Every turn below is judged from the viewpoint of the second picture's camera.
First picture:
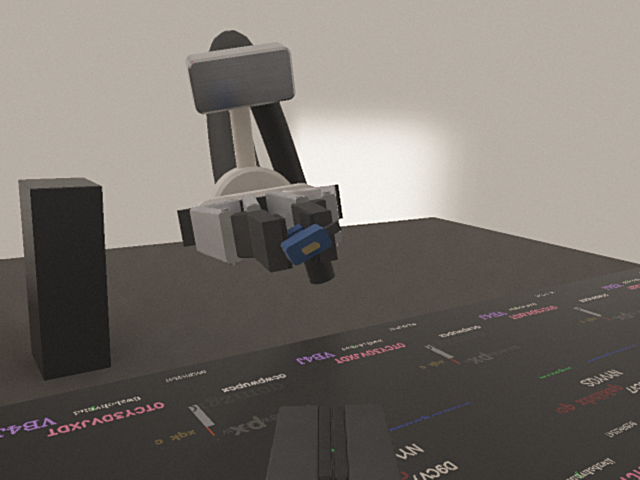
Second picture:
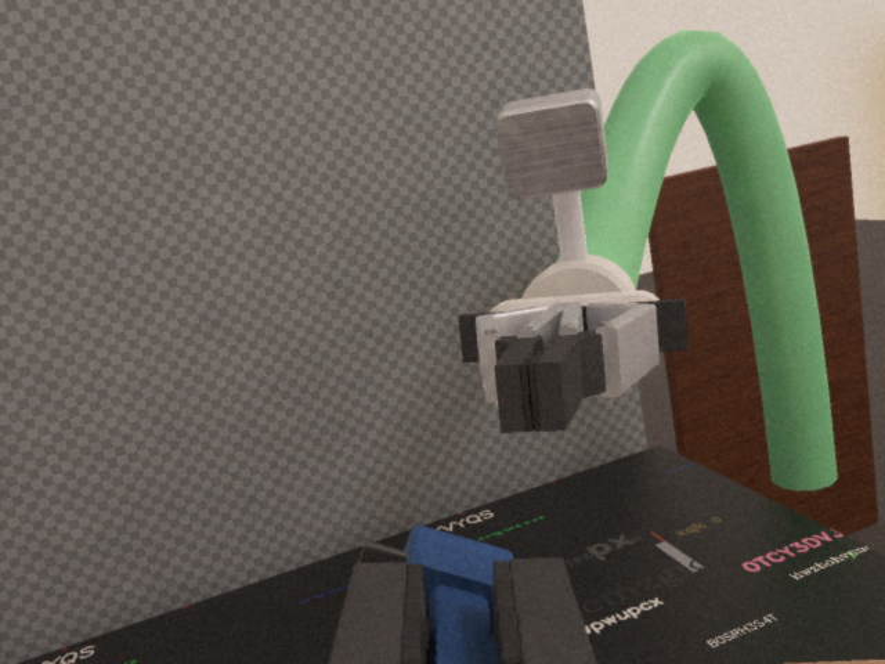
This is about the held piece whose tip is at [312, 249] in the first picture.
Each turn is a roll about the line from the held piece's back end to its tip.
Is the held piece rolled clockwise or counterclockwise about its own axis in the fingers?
clockwise
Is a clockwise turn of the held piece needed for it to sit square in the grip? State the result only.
no
